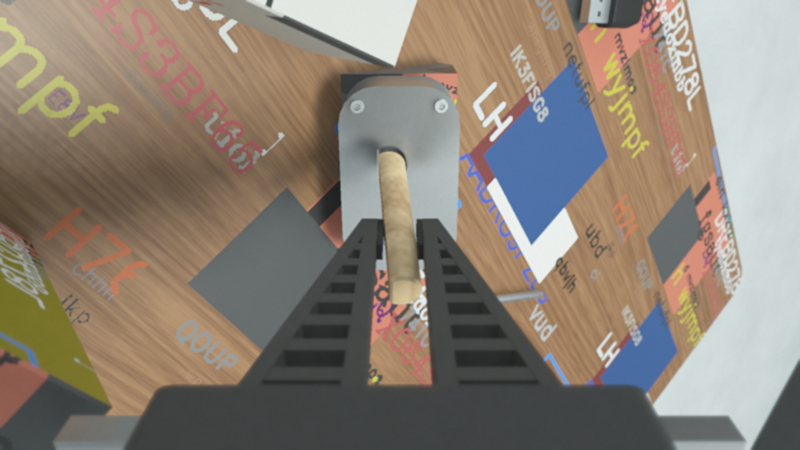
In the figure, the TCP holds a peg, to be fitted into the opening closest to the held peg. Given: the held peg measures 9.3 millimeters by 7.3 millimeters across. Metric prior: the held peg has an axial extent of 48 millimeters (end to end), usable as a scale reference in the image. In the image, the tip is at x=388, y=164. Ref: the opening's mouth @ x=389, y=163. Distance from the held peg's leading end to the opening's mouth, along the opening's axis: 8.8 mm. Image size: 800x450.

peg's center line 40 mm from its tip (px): x=399, y=267
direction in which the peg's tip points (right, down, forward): [-0.08, -0.67, 0.74]
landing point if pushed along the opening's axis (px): x=388, y=155
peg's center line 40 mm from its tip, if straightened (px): x=384, y=215
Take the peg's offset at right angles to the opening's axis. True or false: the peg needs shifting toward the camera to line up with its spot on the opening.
False
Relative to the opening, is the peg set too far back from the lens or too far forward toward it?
Too far forward toward the lens, 2 mm.
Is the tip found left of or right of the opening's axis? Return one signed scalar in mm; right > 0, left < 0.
0
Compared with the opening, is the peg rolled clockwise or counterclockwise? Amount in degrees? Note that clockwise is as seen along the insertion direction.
0°
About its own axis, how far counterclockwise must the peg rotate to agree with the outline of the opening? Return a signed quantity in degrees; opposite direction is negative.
0
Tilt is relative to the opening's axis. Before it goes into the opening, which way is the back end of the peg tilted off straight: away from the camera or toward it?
The back end is tilted 20° away from the camera.
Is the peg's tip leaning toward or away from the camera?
It's leaning toward the camera.
